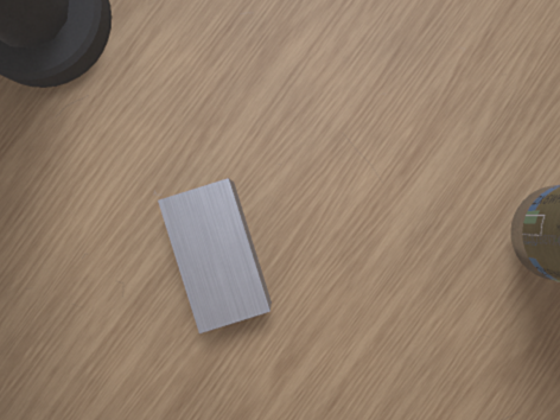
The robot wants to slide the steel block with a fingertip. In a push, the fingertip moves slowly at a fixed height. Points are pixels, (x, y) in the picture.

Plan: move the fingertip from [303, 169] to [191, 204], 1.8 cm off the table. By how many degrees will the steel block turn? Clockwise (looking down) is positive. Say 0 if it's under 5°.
-36

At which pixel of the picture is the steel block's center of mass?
[217, 253]

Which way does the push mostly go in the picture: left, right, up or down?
left
